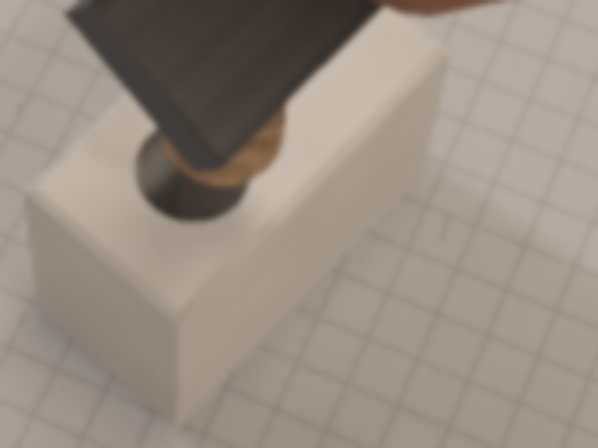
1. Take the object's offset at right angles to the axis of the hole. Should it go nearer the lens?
No

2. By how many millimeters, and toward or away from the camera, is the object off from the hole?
3.2 mm toward the camera.

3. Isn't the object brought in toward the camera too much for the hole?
Yes

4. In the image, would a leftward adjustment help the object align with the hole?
Yes

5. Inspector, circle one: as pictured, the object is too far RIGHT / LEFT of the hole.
Right
